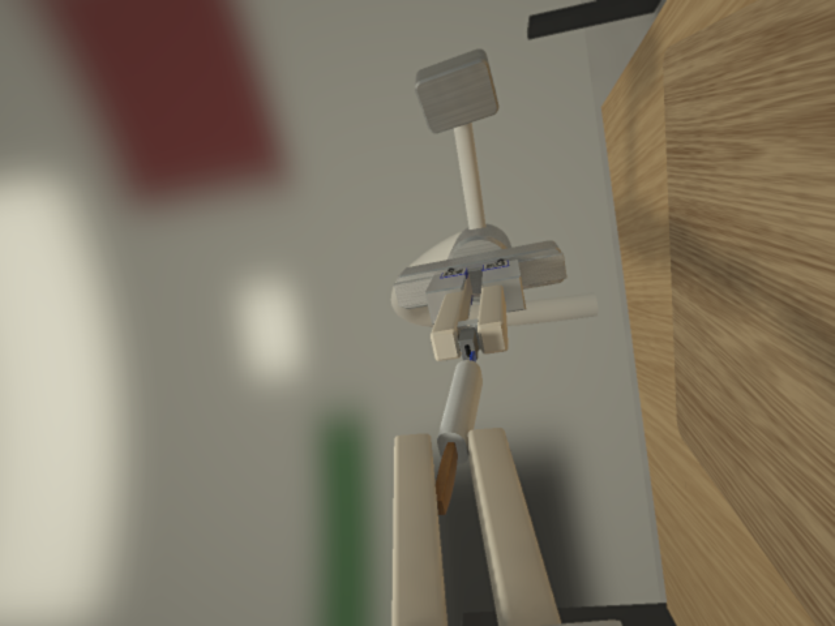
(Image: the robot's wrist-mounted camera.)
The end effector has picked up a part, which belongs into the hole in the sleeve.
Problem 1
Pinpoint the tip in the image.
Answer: (474, 355)

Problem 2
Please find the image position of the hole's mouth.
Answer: (468, 350)

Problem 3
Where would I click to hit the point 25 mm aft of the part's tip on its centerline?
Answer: (466, 390)

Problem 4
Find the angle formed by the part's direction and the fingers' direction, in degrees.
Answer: 15

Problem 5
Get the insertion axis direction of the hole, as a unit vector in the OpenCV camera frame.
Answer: [0.15, -0.29, 0.94]

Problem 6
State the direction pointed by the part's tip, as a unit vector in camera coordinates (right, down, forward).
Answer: [0.22, -0.48, 0.85]

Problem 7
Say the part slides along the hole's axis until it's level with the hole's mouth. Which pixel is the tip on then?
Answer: (474, 352)

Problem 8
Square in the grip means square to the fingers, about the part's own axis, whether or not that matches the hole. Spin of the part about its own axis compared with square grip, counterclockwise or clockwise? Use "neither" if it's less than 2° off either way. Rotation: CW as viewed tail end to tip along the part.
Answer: counterclockwise

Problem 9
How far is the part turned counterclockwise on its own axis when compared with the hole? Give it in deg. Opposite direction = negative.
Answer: -3

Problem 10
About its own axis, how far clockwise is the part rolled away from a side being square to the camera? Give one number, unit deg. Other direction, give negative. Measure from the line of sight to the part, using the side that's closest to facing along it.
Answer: -19

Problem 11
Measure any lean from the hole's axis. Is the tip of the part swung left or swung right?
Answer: It's swung right.

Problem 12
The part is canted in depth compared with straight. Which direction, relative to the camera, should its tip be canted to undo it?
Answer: Away from the camera

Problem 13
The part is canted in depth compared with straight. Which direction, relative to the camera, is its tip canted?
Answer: Toward the camera

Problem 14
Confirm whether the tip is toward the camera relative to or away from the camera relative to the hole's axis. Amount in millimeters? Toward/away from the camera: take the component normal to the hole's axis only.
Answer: 0 mm

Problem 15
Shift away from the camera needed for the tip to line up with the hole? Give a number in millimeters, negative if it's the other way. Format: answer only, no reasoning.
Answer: 0

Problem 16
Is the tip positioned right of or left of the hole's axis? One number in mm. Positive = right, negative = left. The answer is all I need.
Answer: +3

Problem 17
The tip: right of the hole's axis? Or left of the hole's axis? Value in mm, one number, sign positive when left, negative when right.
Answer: -3

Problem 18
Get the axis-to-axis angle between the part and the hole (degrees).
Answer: 13
